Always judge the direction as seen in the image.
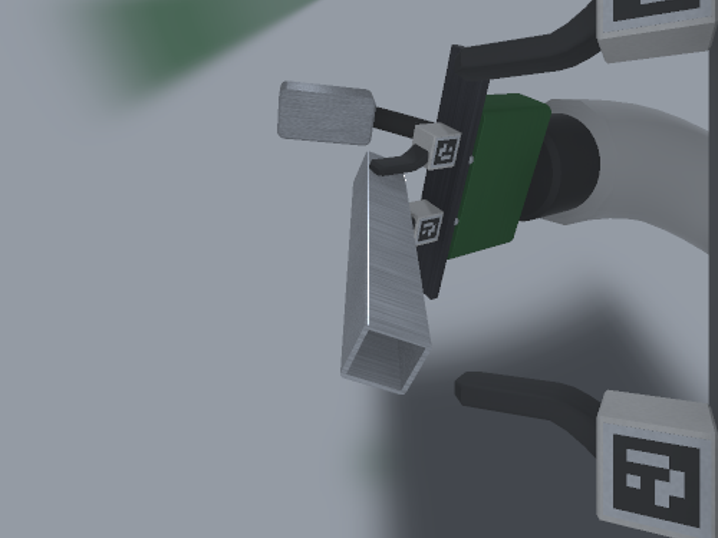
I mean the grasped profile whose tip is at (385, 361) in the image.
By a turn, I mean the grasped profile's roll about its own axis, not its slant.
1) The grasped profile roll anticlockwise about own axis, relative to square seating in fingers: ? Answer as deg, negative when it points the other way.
-15
